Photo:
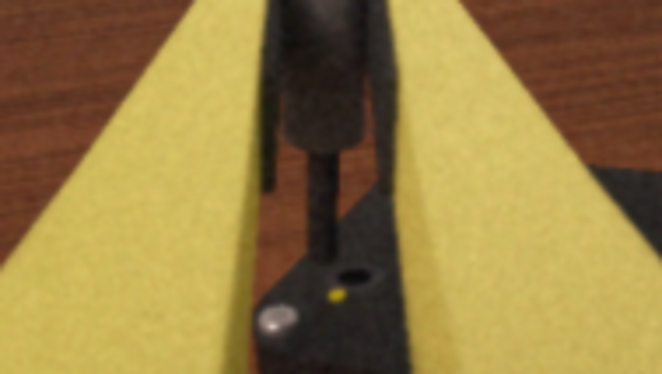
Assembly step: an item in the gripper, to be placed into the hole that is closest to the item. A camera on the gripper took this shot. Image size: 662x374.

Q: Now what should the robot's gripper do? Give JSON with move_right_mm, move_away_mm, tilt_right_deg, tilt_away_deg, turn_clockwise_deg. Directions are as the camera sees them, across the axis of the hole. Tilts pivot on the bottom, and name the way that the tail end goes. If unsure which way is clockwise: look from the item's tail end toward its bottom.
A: {"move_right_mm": 3.9, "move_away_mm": 1.5, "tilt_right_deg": -7, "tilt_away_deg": 7, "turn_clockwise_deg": 0}
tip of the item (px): (321, 259)
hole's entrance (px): (354, 277)
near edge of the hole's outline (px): (356, 286)
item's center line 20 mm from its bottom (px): (323, 118)
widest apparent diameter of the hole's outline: 36 px
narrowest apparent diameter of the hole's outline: 17 px
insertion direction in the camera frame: [0.12, 0.97, 0.23]
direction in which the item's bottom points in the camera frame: [0.00, 0.94, 0.34]
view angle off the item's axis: 57°
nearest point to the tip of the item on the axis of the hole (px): (351, 250)
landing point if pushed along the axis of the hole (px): (325, 286)
